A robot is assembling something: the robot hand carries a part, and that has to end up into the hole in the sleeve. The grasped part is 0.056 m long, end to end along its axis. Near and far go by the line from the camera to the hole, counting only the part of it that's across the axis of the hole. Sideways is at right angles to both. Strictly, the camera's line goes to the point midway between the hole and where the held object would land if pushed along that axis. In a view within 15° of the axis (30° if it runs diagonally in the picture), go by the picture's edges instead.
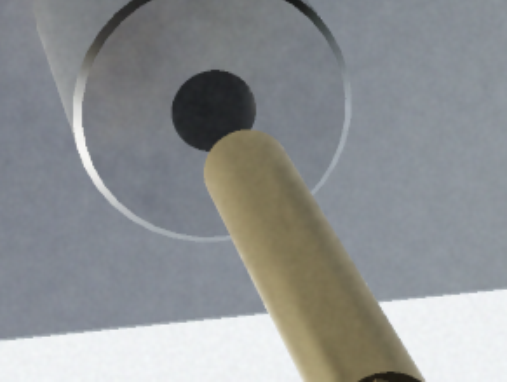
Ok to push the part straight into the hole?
Yes. It's lined up and straight, so slide it straight in.
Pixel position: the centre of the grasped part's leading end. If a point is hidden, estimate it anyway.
x=245, y=168
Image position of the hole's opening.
x=213, y=111
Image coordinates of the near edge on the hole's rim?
x=194, y=75
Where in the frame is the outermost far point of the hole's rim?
x=232, y=146
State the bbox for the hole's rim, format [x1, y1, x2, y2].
[171, 70, 256, 151]
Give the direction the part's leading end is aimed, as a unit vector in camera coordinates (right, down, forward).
[-0.05, -0.16, 0.99]
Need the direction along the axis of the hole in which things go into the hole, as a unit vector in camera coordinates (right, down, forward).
[-0.04, -0.17, 0.99]
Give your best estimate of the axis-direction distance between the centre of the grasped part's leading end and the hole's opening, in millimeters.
7.7
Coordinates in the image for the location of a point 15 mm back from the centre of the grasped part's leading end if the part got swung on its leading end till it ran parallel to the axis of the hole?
x=318, y=306
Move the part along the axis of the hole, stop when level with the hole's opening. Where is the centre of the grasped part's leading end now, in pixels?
x=214, y=110
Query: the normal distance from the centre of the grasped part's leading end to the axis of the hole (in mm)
0.1
